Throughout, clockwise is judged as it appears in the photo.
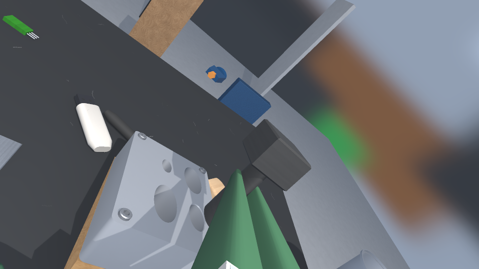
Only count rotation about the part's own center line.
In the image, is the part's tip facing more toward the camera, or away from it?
Away
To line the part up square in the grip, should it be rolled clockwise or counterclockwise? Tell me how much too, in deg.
13 degrees clockwise
